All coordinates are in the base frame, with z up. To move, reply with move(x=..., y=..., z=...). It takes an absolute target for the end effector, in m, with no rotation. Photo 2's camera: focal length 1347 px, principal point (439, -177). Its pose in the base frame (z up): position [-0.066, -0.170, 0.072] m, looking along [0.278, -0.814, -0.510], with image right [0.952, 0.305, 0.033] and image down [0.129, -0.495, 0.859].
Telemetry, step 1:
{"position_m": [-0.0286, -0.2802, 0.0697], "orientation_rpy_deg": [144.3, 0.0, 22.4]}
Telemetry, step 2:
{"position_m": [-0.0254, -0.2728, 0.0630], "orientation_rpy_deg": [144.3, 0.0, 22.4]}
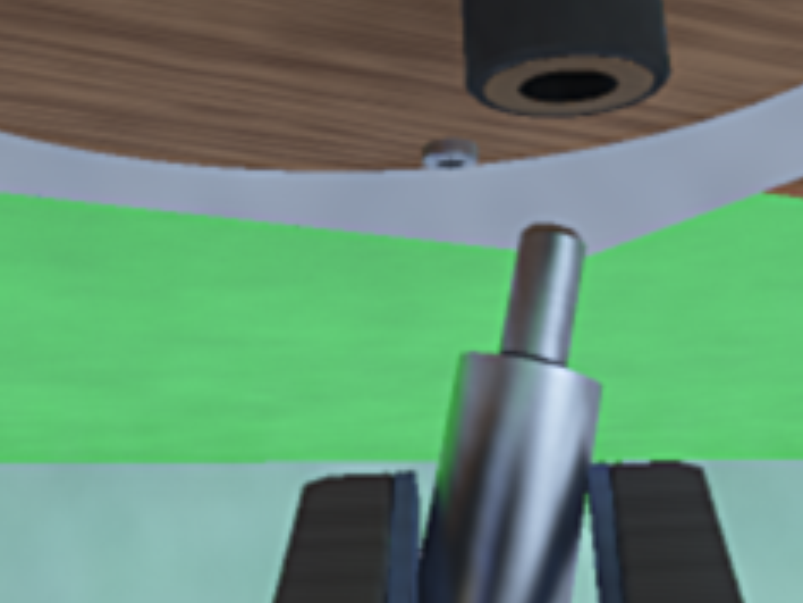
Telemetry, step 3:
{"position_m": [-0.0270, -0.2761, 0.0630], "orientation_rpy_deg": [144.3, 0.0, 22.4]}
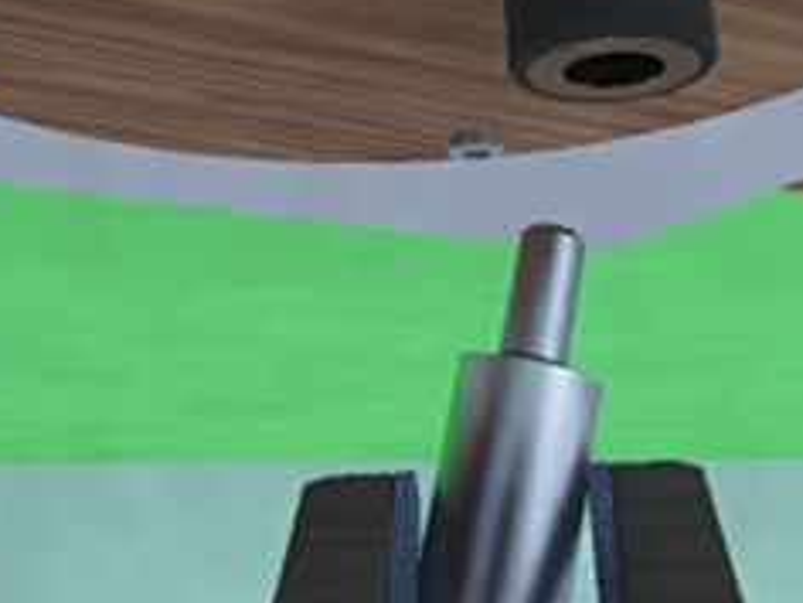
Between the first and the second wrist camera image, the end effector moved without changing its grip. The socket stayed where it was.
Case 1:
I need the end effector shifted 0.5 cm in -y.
move(x=-0.0270, y=-0.2811, z=0.0630)

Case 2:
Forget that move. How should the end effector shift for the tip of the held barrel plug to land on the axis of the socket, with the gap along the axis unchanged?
move(x=-0.0368, y=-0.2423, z=0.0630)

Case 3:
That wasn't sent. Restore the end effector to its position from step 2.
move(x=-0.0254, y=-0.2728, z=0.0630)

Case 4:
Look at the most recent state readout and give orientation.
[144.3, 0.0, 22.4]
